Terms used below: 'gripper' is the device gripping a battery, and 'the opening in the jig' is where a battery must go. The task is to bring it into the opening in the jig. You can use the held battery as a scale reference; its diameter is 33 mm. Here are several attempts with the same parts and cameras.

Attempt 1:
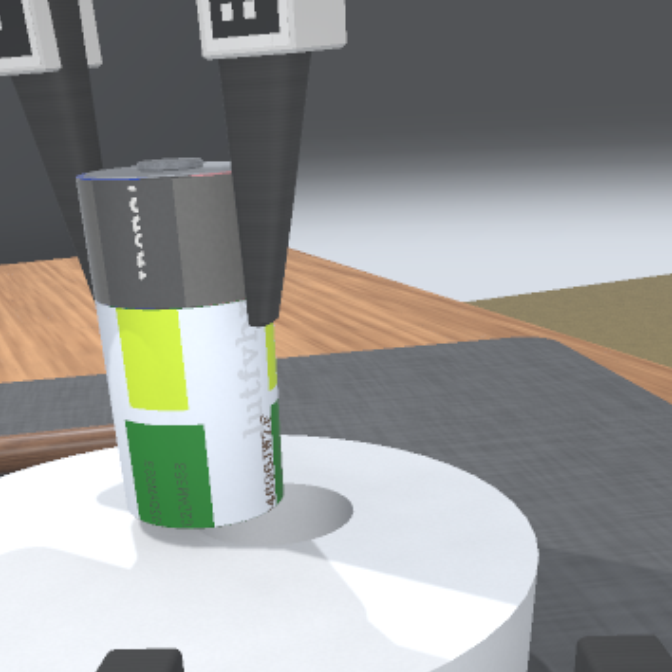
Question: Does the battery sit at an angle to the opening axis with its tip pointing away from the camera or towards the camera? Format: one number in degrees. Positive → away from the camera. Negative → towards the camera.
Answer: 0
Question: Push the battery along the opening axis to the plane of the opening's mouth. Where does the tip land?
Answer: [207, 514]

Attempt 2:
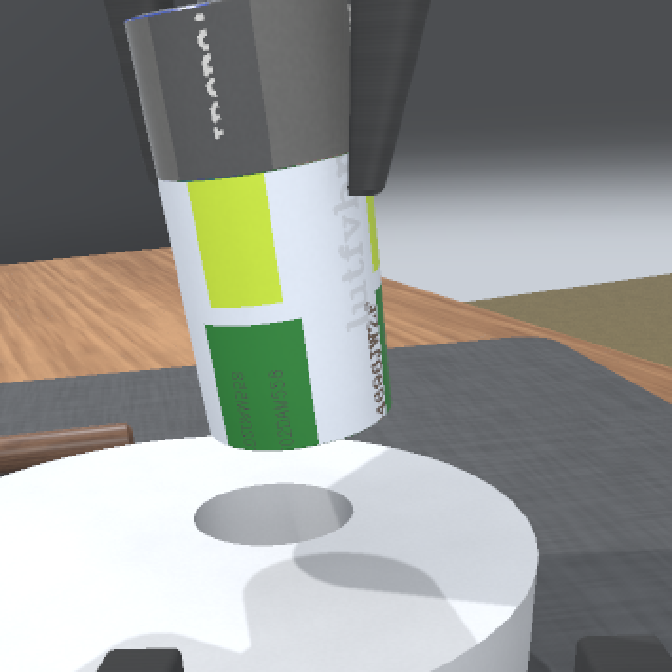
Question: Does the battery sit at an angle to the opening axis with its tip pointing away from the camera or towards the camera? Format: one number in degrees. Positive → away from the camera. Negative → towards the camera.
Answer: 3
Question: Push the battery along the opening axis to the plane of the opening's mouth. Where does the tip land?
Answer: [306, 548]

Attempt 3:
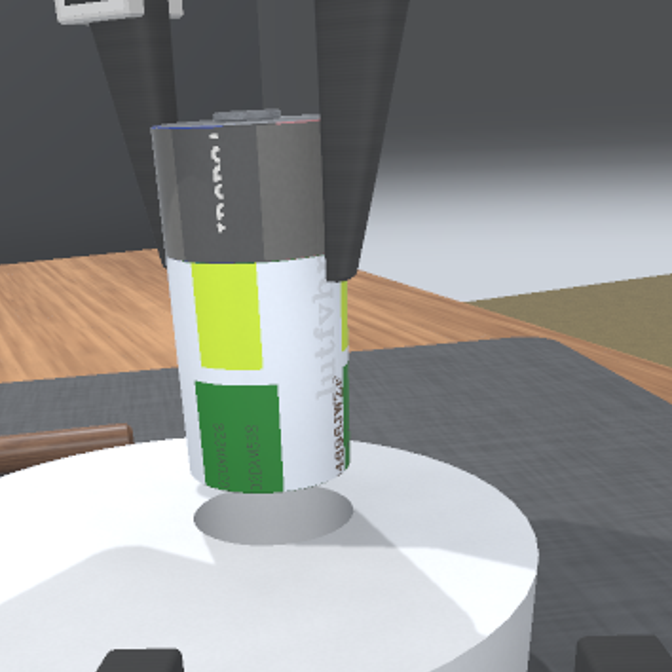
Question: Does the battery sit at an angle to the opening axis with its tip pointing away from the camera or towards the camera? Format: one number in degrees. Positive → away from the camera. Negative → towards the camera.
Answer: 0
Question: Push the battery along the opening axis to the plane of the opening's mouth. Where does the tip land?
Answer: [273, 512]

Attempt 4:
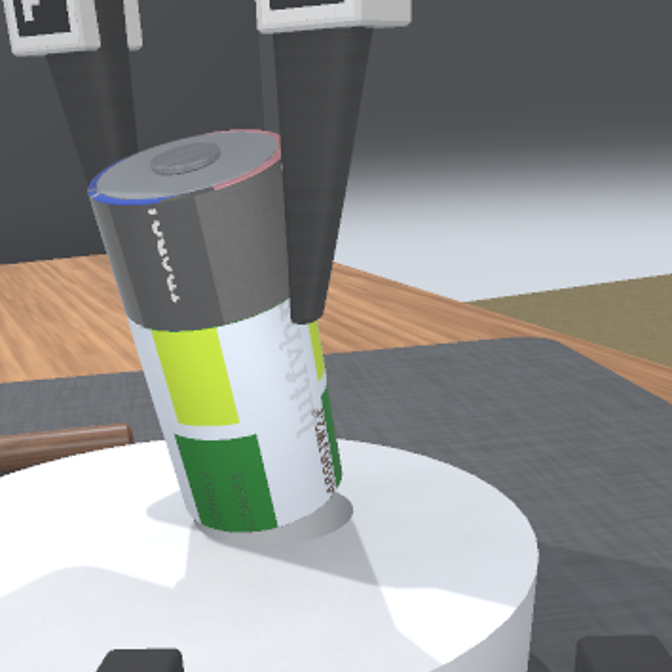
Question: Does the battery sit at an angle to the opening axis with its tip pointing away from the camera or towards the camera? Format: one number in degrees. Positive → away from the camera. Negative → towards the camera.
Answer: 11
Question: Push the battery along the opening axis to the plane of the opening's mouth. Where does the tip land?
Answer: [265, 517]

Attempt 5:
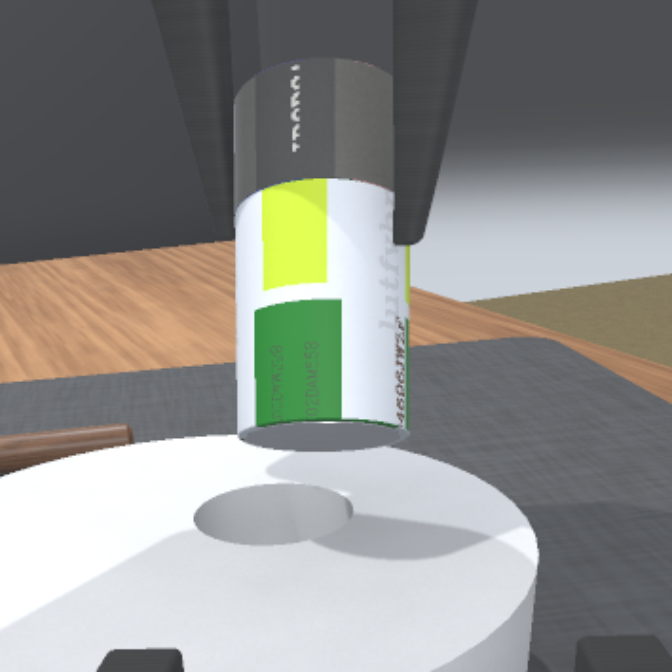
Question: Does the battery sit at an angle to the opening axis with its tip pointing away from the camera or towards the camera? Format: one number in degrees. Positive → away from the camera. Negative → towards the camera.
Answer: -28
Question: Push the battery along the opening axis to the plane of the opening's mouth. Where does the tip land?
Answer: [326, 527]

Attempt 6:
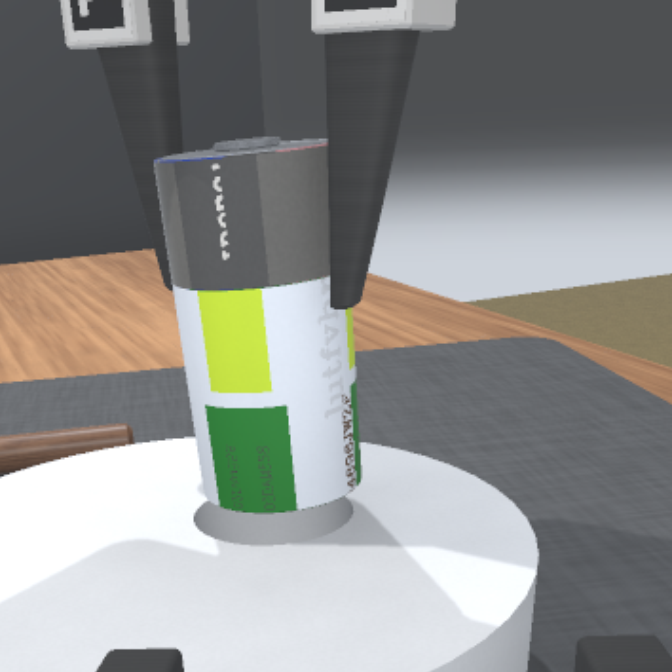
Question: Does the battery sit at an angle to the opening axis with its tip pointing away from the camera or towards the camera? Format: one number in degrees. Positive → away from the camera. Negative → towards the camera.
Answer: -1
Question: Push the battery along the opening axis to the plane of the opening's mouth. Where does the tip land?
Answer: [284, 511]
